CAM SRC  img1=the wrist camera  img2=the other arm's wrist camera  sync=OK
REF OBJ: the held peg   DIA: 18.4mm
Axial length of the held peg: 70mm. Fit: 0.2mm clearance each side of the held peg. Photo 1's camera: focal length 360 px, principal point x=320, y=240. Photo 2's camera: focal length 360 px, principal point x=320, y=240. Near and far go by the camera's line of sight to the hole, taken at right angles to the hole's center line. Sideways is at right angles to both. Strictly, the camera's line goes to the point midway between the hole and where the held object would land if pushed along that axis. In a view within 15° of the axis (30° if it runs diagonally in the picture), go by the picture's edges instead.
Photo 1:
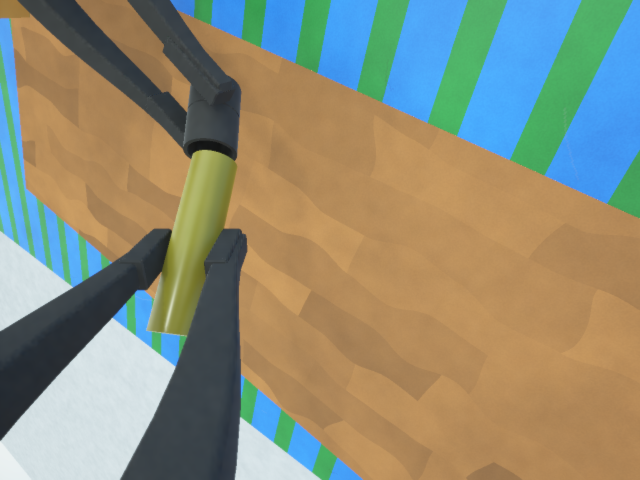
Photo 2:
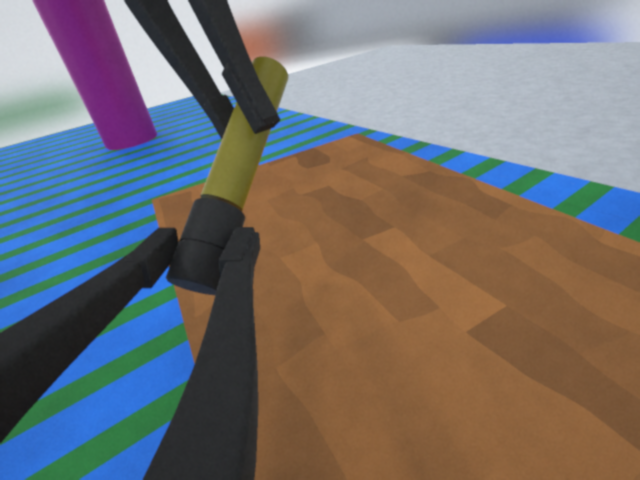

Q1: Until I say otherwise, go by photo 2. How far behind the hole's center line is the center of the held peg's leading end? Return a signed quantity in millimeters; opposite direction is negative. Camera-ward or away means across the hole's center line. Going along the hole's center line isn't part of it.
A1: 2.2
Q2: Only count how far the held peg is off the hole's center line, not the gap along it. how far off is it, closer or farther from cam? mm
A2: farther, 2.2 mm
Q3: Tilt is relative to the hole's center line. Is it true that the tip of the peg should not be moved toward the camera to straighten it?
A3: No
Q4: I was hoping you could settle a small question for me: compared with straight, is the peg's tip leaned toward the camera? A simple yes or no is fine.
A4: No
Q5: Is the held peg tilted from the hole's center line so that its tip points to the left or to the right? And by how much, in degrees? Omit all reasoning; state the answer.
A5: Left, 1°
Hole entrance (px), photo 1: x=210, y=153
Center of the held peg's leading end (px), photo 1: x=215, y=162
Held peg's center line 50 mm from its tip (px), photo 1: x=186, y=279
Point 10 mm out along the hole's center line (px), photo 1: x=208, y=174
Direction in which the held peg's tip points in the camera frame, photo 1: [0.12, -0.94, 0.31]
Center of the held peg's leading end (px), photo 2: x=221, y=203
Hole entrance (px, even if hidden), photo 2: x=219, y=211
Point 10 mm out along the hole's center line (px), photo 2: x=226, y=190
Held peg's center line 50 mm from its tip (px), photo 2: x=257, y=106
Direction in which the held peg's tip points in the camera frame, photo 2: [-0.26, 0.93, -0.25]
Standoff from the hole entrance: 4.4 mm
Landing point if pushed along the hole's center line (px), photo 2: x=218, y=212
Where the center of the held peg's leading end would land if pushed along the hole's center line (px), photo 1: x=215, y=153
